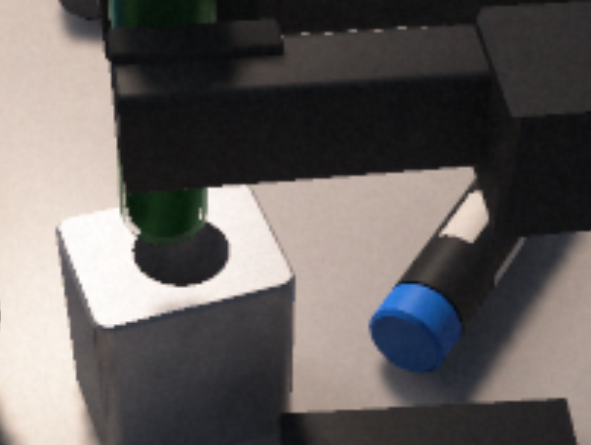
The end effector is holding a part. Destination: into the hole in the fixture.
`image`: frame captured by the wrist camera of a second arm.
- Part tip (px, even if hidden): (163, 212)
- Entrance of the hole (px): (181, 250)
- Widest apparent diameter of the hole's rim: 98 px
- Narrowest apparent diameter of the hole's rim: 70 px
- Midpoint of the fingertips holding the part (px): (106, 46)
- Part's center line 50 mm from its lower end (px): (163, 11)
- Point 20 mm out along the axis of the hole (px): (177, 166)
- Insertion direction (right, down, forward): [-0.10, 0.61, 0.78]
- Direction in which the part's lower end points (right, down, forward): [-0.17, 0.44, 0.88]
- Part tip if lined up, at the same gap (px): (178, 194)
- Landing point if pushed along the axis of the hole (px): (167, 268)
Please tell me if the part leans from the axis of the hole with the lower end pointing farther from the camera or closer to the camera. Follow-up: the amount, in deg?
Farther, 12°
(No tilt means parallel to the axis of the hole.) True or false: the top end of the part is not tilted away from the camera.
True
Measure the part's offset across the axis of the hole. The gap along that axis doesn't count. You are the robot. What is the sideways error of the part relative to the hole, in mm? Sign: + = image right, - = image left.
-3 mm
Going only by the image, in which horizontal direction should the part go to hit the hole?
Rightward
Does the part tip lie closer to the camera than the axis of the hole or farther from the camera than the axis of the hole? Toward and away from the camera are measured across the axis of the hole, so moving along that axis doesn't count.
Closer
